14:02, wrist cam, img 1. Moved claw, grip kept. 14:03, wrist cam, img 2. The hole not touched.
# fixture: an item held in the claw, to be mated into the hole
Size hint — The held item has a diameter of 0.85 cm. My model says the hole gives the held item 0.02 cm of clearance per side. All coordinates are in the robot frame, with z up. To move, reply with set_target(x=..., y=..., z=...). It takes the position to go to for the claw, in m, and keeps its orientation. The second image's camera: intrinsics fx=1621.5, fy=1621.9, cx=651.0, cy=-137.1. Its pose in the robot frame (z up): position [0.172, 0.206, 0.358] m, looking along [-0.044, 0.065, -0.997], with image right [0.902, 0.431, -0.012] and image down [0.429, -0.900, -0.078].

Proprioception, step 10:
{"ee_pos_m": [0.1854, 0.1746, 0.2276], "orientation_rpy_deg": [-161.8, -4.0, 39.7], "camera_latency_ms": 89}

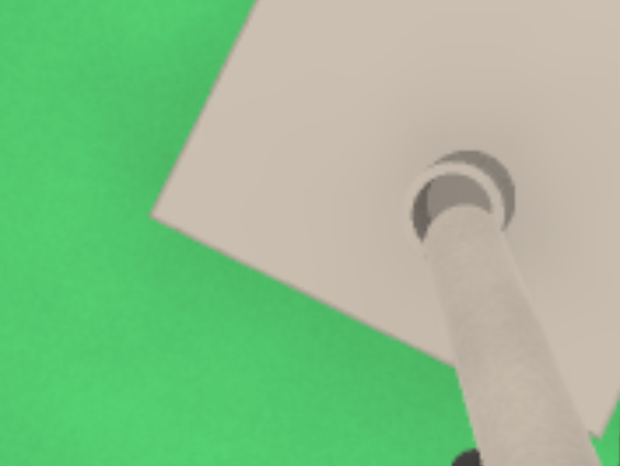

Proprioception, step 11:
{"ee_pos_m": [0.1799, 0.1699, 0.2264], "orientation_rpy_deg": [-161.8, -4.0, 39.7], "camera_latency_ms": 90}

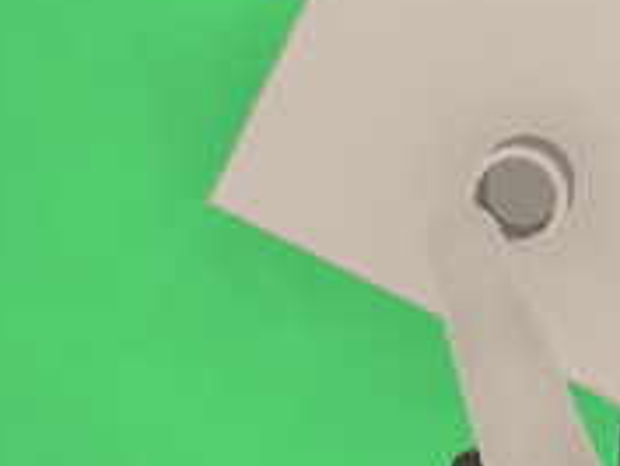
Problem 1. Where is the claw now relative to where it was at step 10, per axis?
[-0.0055, -0.0047, -0.0012]
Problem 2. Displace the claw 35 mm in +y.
set_target(x=0.1799, y=0.2049, z=0.2264)
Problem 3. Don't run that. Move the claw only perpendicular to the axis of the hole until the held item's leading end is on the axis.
set_target(x=0.1829, y=0.1763, z=0.2264)
